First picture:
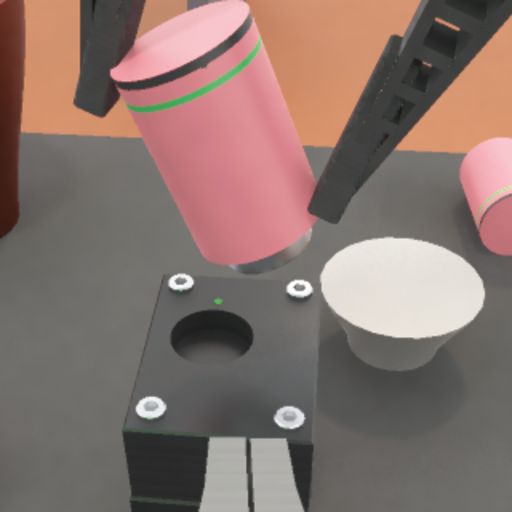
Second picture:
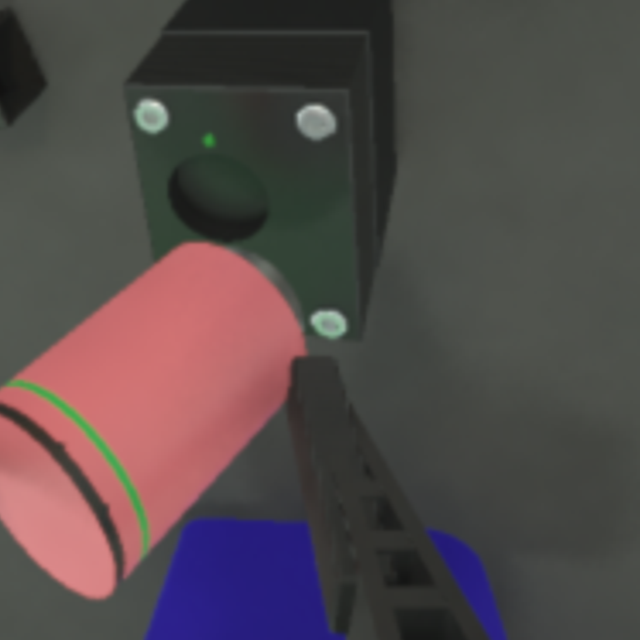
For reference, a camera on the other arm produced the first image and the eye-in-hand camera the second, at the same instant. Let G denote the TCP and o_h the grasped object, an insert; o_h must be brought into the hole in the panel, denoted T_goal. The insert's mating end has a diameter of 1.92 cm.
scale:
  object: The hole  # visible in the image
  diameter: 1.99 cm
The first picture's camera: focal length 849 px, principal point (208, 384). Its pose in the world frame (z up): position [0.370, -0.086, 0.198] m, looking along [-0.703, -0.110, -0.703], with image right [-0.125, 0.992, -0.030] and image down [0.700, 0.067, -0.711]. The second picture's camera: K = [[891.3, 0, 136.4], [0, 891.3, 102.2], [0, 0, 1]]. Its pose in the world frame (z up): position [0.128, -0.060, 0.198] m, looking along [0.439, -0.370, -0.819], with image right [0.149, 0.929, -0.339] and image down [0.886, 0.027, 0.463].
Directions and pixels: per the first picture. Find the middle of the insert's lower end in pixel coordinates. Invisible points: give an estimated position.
(270, 246)
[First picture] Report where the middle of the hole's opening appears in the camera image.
(211, 336)
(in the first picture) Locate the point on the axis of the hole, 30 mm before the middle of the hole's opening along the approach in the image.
(208, 230)
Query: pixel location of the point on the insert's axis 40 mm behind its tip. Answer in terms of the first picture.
(194, 75)
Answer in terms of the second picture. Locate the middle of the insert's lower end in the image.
(253, 298)
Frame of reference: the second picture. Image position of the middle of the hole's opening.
(217, 199)
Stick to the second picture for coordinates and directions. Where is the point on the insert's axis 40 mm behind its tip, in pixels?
(75, 465)
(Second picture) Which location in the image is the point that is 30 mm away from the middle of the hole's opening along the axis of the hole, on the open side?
(168, 301)
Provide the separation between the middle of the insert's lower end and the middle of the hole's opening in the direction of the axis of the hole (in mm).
26.7 mm
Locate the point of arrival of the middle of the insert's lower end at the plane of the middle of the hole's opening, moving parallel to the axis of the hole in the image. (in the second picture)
(287, 204)
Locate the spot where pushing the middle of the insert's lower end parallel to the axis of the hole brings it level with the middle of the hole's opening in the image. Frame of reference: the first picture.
(267, 340)
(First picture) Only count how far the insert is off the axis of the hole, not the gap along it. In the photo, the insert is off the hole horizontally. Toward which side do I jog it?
The left side
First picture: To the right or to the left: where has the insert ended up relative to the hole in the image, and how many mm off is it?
To the right, 13.2 mm
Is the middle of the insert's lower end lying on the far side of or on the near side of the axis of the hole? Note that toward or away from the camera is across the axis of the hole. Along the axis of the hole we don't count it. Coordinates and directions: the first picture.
Near side
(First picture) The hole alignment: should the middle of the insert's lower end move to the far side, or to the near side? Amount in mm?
Far side, 1.5 mm
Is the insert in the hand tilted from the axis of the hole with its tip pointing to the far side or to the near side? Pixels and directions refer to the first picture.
Near side
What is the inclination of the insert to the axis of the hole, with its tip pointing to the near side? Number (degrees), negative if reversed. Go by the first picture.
+3
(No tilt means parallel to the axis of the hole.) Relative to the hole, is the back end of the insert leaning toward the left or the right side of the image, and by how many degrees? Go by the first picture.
Toward the left side, 22 degrees
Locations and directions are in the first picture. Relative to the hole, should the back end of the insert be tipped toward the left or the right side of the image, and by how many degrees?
Toward the right side, 22 degrees
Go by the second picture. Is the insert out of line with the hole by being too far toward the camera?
Yes
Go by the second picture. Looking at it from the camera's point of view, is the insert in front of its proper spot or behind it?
front
